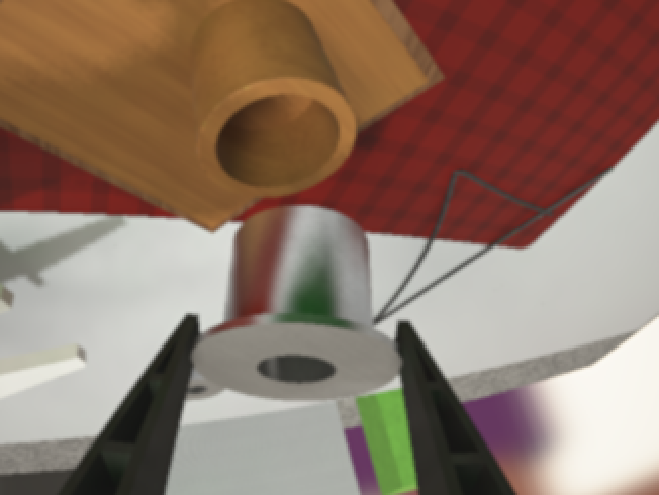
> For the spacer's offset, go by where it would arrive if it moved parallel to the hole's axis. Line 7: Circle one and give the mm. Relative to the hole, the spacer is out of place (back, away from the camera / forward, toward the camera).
Back, away from the camera, 8.0 mm
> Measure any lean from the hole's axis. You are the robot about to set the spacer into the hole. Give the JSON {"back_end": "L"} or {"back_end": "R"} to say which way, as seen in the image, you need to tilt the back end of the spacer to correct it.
{"back_end": "R"}
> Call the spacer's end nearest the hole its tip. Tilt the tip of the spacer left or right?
Left
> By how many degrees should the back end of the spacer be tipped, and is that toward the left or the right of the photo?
14°, toward the right.
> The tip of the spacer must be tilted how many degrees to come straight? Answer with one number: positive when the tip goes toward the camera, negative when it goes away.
+2°
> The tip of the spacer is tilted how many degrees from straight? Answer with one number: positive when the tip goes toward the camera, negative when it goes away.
-2°
